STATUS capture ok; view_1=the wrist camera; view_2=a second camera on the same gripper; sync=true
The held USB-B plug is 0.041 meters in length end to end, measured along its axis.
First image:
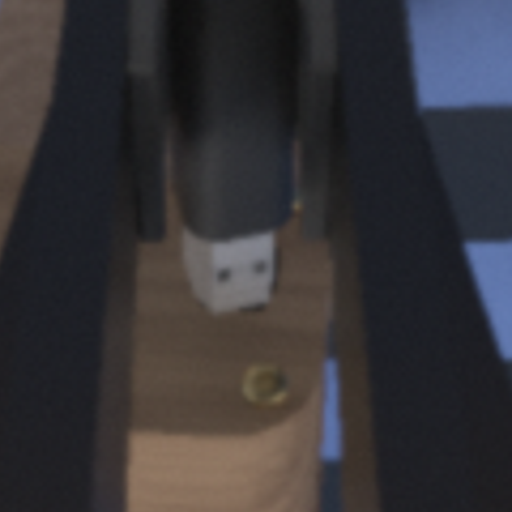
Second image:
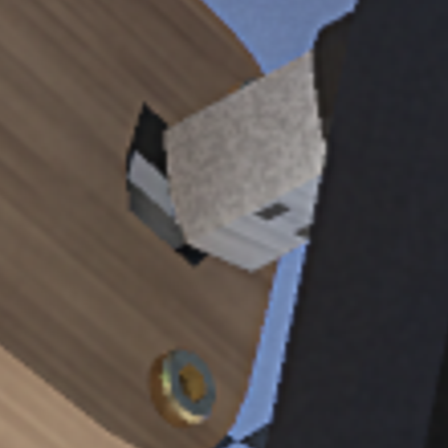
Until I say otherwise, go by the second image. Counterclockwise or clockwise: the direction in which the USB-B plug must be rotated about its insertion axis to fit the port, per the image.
clockwise

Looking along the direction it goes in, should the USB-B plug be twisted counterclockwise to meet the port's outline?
No.

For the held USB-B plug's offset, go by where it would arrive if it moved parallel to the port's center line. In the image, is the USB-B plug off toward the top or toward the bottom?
Bottom

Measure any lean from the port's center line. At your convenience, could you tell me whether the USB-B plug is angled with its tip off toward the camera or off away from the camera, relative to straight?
Toward

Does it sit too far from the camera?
No.

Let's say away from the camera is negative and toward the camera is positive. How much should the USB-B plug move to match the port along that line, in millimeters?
-3 mm

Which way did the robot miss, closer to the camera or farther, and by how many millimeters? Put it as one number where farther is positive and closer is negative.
-3 mm
